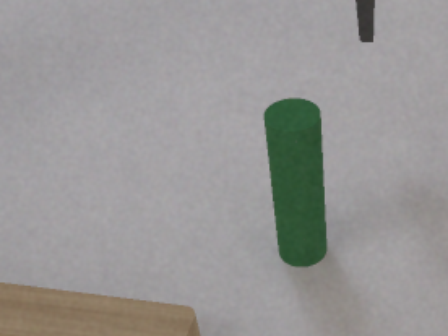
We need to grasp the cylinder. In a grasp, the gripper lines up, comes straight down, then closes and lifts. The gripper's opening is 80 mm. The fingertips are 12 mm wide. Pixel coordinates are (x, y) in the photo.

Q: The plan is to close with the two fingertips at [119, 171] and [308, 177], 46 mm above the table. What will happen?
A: A finger hits the cylinder on the way in.
